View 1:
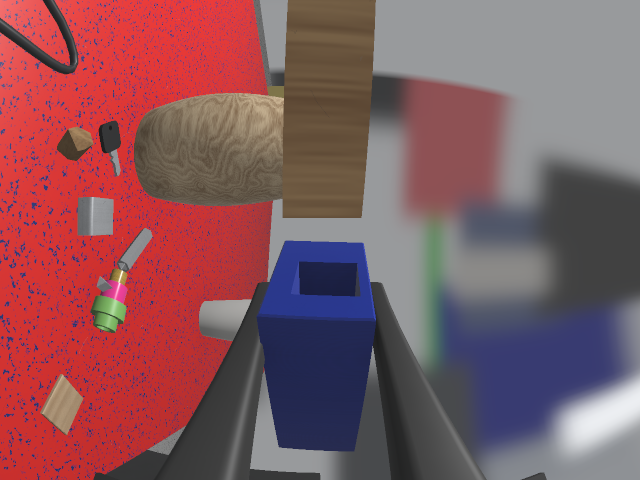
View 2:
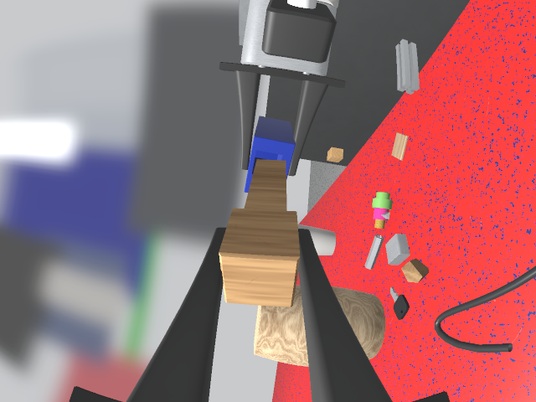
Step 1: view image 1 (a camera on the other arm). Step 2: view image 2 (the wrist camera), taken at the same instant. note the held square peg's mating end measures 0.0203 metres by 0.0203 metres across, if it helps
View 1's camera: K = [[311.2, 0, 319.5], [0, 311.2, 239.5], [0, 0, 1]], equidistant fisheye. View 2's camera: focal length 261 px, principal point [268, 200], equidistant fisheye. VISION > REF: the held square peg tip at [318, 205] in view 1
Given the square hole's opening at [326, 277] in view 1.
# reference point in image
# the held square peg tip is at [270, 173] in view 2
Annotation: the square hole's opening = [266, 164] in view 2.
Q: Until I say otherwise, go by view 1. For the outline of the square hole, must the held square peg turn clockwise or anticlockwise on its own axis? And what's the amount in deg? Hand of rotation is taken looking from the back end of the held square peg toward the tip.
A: 10° clockwise
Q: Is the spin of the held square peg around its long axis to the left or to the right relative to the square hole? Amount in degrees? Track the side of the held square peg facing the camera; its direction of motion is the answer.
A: 10° right
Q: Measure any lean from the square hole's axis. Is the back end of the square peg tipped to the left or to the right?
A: right
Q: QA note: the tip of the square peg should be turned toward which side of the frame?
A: Right
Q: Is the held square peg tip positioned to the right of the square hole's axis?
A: No
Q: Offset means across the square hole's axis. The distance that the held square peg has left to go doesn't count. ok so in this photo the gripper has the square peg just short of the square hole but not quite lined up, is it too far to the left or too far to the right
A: too far to the left
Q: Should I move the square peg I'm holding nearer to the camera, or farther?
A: I should move it farther.
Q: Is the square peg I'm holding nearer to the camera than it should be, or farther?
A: It's nearer than it should be.
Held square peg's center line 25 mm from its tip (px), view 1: [322, 116]
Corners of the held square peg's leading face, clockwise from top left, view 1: [282, 194], [346, 195], [361, 217], [282, 218]
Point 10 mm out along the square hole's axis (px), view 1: [327, 250]
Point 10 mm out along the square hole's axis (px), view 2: [266, 169]
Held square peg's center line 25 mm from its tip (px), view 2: [269, 188]
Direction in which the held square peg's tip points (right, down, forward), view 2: [0.05, -0.49, 0.87]
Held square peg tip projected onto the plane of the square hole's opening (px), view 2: [271, 159]
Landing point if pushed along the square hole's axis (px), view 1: [318, 285]
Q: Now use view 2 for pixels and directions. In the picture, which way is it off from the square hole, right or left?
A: right
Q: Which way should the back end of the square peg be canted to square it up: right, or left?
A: It should be canted right.
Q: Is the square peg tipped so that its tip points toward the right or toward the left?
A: Its tip points toward the right.
